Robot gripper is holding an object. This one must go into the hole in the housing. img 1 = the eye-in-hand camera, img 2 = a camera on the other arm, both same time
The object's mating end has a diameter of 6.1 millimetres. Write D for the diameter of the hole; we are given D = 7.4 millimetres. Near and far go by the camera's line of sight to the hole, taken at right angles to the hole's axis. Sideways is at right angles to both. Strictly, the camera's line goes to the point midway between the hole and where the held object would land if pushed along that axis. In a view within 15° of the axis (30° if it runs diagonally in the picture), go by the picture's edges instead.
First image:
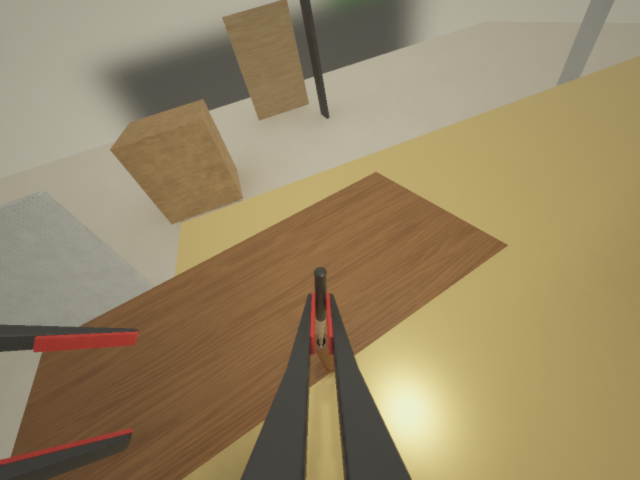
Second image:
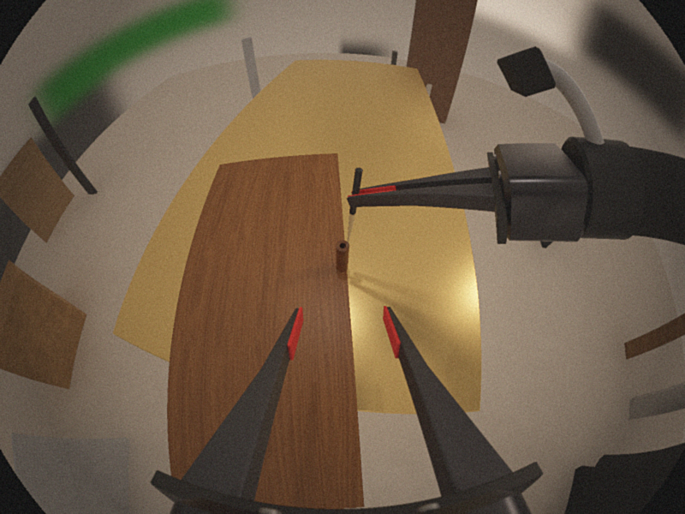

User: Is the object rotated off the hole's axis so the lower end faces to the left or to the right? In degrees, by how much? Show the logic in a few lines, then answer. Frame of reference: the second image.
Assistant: Lower end at (347, 247)
50 mm back along its center line: (352, 211)
If it were straight, that would be at (349, 218)
The difference has a component of 3.5 px to the right
At about 1.06 px/mm, that's 3.5 / 1.06 = 3.3 mm
Its top leans asin(3.3 / 50) = 4° that way, so its lower end points to the left
Answer: Left, 4 deg

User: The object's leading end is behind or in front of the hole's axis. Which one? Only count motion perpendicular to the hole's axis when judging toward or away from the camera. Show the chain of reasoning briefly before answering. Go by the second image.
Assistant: The second image: lower end at (347, 247), hole at (342, 245)
The first image: lower end at (321, 347), hole at (321, 341)
Let g be the gap along the axis, d the offset away from the second image's camera, and s the offset to the right in the second image
s ≈ 5.1 mm
In the second image it looks -1.3 mm out along the axis: 0.54 g + 0.84 d - 0.01 s = -1.3
In the first image it looks -2.2 mm across the axis (right is positive): 1.0 d - 0.01 s = -2.2
Solving: g = 1.0 mm, d = -2.1 mm
Answer: In front

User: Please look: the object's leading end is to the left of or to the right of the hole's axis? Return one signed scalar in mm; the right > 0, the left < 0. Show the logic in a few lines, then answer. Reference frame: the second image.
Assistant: Lower end at (347, 247), hole at (342, 245)
Gap along the axis ≈ 1.0 mm
Pushed straight in, it lands at (347, 247)
Its miss has a component of 4.6 px to the right
Scale that way ≈ 0.9 px/mm
Offset = 4.6 / 0.9 = 5.1 mm
Answer: 5.1

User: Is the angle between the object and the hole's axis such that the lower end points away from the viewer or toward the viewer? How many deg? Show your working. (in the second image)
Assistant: Lower end at (347, 247)
50 mm back along its center line: (352, 211)
If it were straight, that would be at (349, 218)
The difference has a component of 7.3 px away from the viewer
At about 0.81 px/mm, that's 7.3 / 0.81 = 9.0 mm
Its top leans asin(9.0 / 50) = 10° that way, so its lower end points toward the viewer
Answer: Toward, 10 deg
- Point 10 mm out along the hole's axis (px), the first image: (318, 336)
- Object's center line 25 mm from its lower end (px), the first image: (320, 333)
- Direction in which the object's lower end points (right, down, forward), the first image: [0.01, 0.72, 0.70]
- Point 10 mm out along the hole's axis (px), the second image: (342, 240)
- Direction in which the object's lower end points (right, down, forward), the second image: [-0.09, 0.64, 0.76]
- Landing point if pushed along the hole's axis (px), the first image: (321, 348)
